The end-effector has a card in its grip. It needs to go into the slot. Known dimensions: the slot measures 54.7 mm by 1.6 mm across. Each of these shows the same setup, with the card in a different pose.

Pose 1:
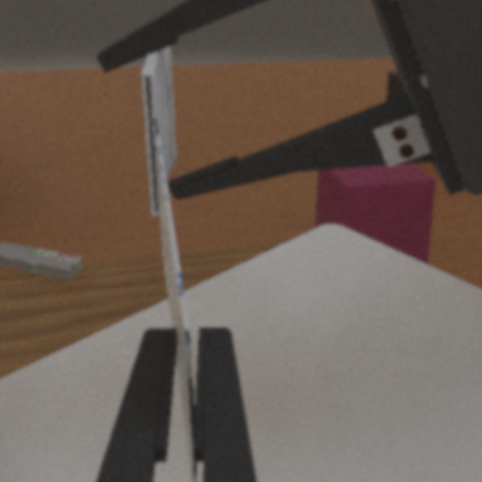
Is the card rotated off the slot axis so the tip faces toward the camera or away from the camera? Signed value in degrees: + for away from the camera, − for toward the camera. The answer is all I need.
-1
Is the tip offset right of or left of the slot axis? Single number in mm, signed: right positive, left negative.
+5
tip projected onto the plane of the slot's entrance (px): [165, 159]

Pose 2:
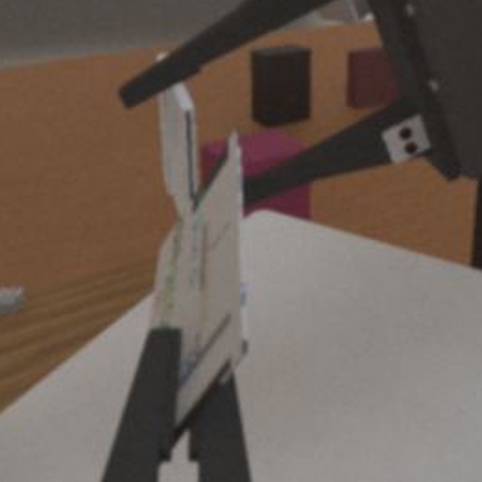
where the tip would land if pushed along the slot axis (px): [189, 169]

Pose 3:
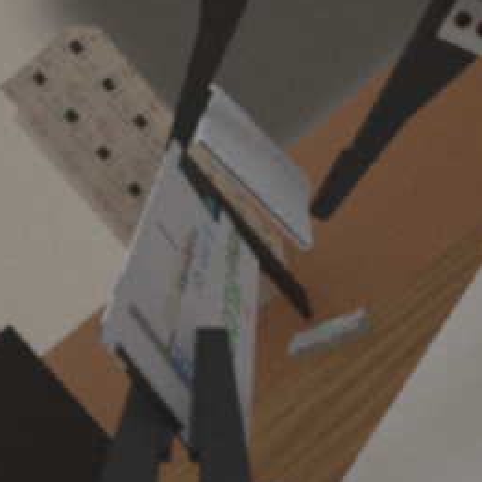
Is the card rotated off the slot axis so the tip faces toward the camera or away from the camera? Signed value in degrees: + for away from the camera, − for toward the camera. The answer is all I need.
-1
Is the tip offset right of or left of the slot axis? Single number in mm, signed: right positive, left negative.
-12
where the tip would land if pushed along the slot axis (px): [219, 186]

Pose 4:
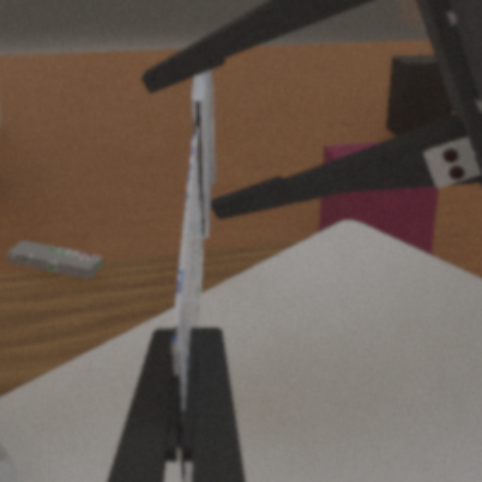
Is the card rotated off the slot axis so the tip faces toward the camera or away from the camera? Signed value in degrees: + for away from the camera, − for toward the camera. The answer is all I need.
0
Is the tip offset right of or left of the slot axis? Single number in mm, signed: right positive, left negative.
0
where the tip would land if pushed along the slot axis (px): [200, 172]

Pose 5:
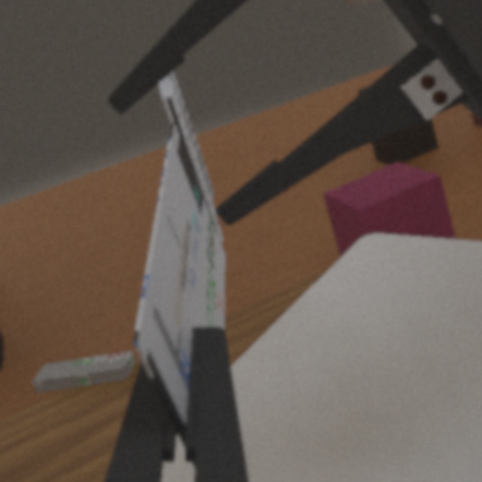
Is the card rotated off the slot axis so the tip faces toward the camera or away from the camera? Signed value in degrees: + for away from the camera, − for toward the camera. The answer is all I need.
-7
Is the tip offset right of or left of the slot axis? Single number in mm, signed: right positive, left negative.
0
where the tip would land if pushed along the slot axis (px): [198, 184]

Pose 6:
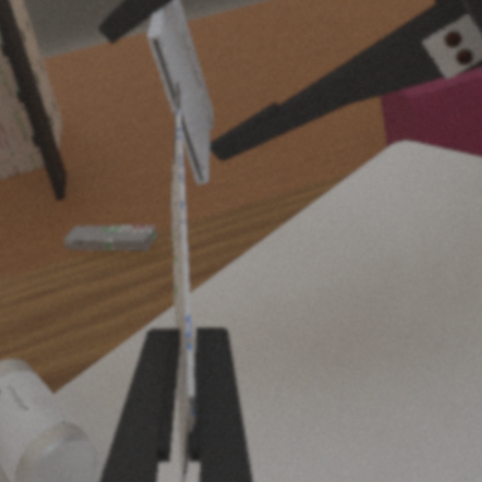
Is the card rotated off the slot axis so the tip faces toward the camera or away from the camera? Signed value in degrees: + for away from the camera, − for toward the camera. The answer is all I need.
-15
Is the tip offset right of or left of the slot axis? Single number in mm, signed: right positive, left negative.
-1
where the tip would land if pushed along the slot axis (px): [176, 130]

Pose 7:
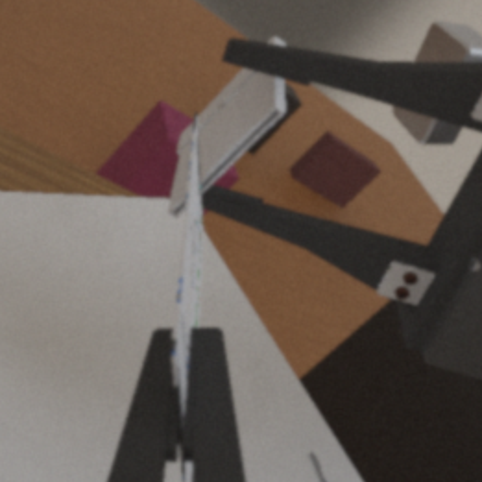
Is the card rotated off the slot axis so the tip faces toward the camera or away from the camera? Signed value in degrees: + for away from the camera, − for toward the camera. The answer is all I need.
+1
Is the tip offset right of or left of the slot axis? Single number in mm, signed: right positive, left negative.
-7
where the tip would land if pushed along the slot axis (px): [199, 179]

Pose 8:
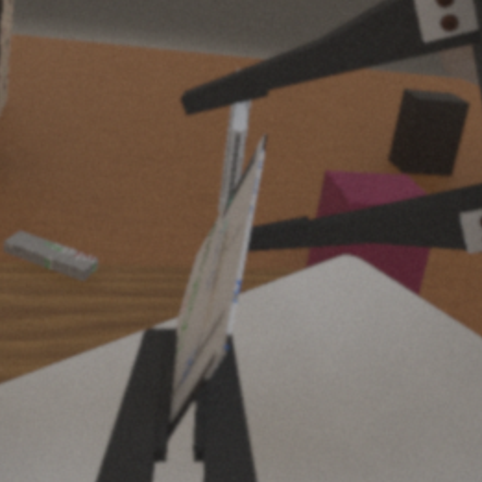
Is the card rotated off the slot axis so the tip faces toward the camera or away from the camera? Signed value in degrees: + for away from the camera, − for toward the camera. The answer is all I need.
+1
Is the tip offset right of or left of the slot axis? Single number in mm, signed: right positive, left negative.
0
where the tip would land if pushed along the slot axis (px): [230, 195]
